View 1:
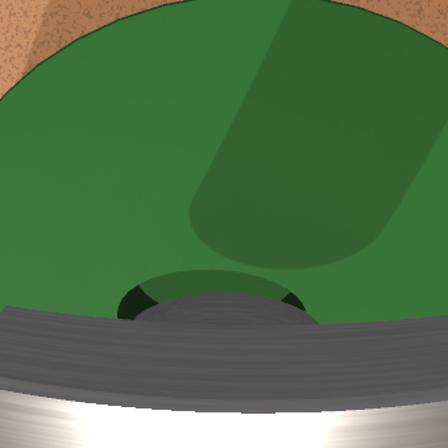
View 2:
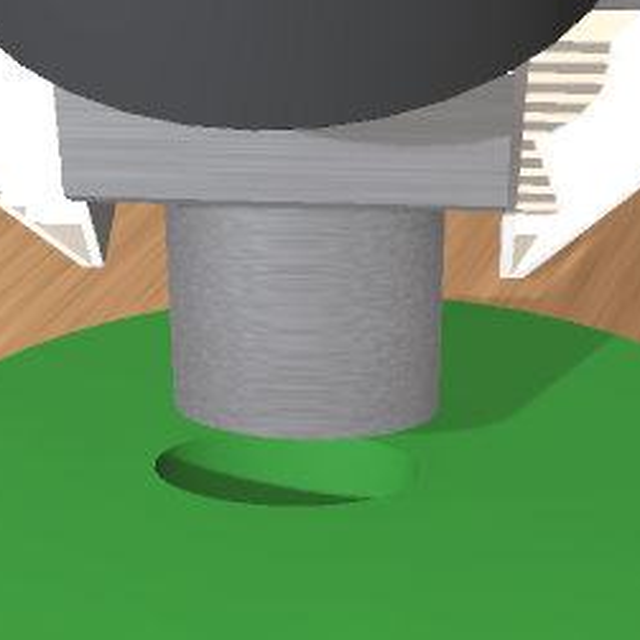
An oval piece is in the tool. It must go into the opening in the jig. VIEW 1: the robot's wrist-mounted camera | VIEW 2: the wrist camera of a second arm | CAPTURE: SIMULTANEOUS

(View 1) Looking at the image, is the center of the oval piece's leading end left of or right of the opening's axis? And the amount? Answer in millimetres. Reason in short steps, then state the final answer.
Leading end at (225, 344), opening at (211, 320)
Gap along the axis ≈ 10.6 mm
Pushed straight in, it lands at (226, 319)
Its miss has a component of 14.6 px right
Scale that way ≈ 4.74 px/mm
Offset = 14.6 / 4.74 = 3.1 mm
So: right, 3.1 mm
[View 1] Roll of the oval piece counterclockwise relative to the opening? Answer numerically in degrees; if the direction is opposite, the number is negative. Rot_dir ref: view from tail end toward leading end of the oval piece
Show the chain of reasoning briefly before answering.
Across its leading end, its midline runs from (126, 339) to (324, 343)
Matched to the opening, that would run from (126, 339) to (324, 343)
So it's rolled about 0°
So: 0
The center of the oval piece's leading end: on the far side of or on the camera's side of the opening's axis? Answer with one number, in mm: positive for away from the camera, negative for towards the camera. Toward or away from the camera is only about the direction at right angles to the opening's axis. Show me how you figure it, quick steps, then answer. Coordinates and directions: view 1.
View 1: leading end at (225, 344), opening at (211, 320)
View 2: leading end at (305, 403), opening at (286, 466)
Let g be the gap along the axis, d the offset away from view 1's camera, and s the offset to the right in view 1
s ≈ 3.1 mm
In view 1 it looks 4.8 mm out along the axis: 0.49 g + 0.87 d - 0.02 s = 4.8
In view 2 it looks 9.4 mm out along the axis: 0.89 g - 0.46 d - 0.06 s = 9.4
Solving: g = 10.6 mm, d = -0.4 mm
So: -0.4
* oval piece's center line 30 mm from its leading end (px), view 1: (221, 437)
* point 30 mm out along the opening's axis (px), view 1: (204, 400)
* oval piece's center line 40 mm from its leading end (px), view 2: (303, 137)
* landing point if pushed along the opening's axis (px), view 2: (306, 466)
